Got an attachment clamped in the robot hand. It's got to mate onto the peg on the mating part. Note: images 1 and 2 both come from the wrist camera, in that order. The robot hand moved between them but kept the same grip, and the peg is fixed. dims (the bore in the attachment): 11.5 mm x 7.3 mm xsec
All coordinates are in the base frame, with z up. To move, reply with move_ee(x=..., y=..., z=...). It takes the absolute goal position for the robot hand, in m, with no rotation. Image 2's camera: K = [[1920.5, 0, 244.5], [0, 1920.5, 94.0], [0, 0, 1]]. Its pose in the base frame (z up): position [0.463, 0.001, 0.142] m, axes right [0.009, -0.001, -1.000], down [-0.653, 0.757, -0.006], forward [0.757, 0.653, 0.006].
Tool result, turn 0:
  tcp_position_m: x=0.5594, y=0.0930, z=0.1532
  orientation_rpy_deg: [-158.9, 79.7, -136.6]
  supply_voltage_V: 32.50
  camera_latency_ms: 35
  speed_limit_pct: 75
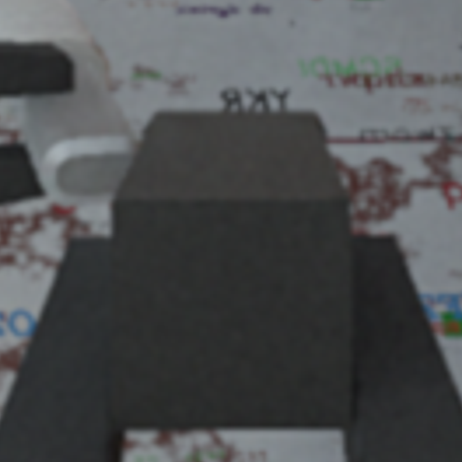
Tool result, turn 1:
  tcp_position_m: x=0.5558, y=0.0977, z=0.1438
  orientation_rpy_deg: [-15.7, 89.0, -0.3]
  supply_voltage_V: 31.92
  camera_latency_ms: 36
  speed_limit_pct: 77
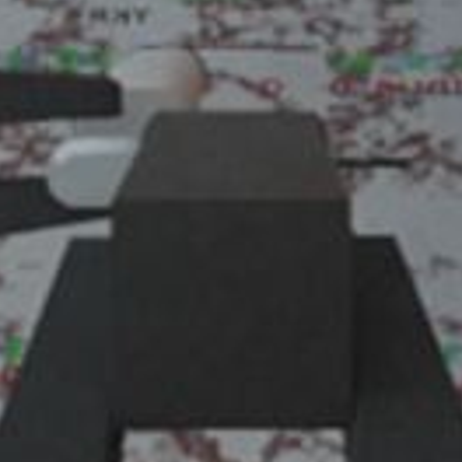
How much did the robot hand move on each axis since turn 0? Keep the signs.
x=-0.0036, y=0.0047, z=-0.0094

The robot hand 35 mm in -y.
move_ee(x=0.5558, y=0.0627, z=0.1438)
